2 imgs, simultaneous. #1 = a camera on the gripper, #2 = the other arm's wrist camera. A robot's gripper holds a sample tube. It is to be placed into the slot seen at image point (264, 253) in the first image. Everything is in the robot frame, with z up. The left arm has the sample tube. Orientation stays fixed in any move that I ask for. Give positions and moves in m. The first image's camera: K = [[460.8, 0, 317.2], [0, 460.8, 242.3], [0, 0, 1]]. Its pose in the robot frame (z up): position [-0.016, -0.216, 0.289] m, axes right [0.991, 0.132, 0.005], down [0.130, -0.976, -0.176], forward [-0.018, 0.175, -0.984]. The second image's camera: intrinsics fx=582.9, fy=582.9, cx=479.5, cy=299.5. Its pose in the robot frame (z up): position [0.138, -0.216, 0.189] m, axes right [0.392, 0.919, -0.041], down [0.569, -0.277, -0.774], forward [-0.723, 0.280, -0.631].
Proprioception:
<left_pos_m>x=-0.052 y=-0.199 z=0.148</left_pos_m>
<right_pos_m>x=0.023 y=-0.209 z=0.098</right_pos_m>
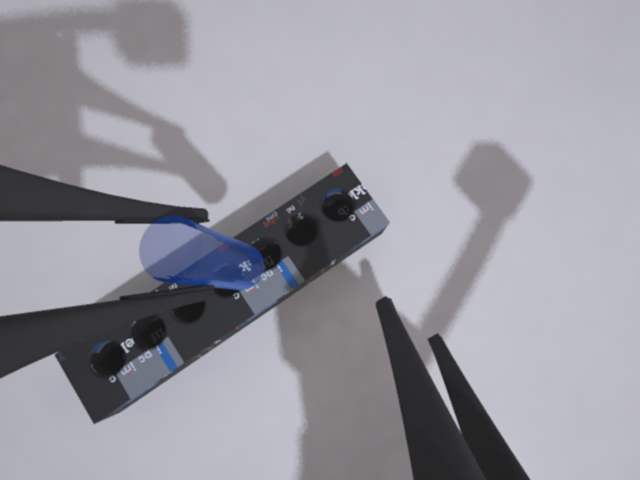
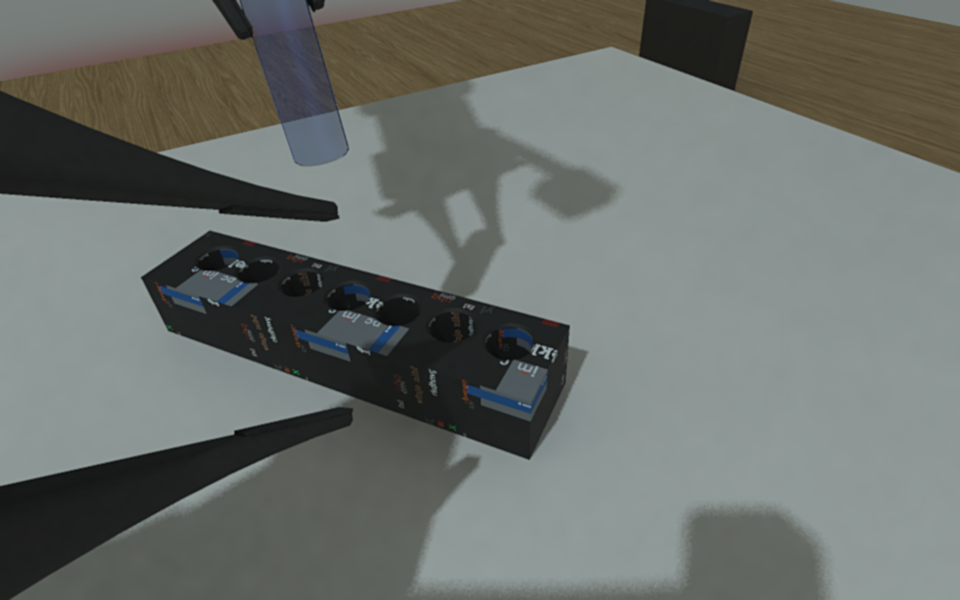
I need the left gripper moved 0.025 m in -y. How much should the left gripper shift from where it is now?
x=0.000 y=-0.025 z=0.000
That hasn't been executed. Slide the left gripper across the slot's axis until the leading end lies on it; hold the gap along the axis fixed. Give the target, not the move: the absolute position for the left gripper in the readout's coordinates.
x=-0.054 y=-0.183 z=0.148
